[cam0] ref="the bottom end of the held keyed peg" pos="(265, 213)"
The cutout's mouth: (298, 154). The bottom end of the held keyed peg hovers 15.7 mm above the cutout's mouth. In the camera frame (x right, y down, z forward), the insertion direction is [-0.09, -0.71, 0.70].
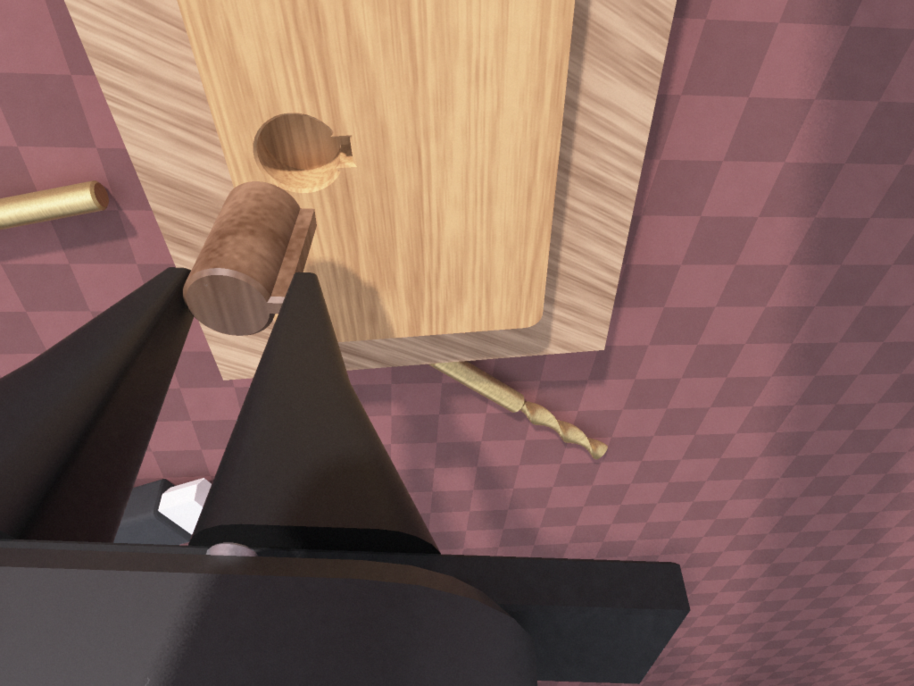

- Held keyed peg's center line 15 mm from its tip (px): (247, 258)
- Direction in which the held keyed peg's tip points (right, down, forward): [0.02, -0.71, 0.71]
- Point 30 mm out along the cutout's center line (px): (286, 238)
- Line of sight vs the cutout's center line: 30°
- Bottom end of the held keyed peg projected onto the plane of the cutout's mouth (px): (273, 171)
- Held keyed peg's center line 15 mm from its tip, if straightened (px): (256, 259)

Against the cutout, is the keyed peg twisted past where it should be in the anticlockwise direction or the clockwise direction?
clockwise

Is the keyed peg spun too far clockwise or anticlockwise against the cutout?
clockwise

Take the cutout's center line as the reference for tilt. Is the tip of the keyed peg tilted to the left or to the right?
The tip is tilted to the right.

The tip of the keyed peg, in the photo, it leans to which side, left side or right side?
right

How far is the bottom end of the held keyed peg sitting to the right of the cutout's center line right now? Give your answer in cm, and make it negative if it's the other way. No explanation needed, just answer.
-0.45

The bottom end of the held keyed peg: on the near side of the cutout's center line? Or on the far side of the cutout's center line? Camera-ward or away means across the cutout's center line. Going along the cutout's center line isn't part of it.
Far side

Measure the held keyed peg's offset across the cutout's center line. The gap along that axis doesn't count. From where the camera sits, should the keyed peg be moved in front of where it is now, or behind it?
in front
